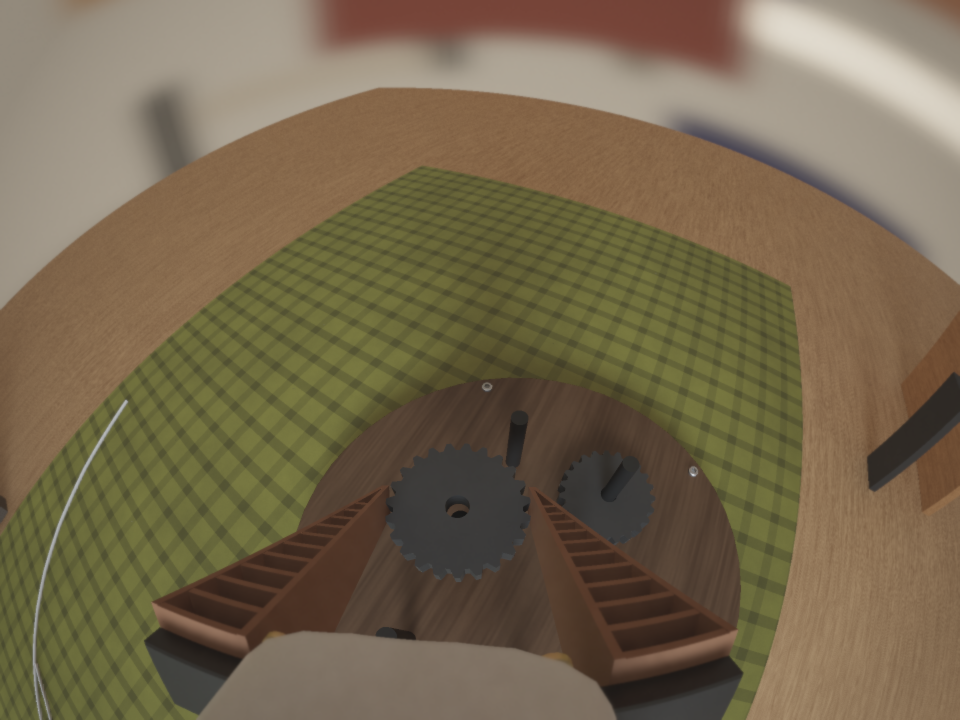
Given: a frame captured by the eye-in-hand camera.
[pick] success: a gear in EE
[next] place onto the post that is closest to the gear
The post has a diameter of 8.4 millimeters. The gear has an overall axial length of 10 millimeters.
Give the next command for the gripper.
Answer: It's lined up and straight, so slide it straight on.
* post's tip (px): (460, 519)
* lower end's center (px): (458, 514)
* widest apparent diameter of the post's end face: 21 px
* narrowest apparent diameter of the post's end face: 19 px
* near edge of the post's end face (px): (461, 529)
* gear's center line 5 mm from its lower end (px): (458, 510)
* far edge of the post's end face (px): (459, 510)
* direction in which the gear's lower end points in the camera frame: [0.00, 0.66, 0.75]
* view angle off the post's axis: 18°
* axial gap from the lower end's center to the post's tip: 6.7 mm
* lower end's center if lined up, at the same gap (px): (459, 514)
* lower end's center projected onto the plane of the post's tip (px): (459, 519)
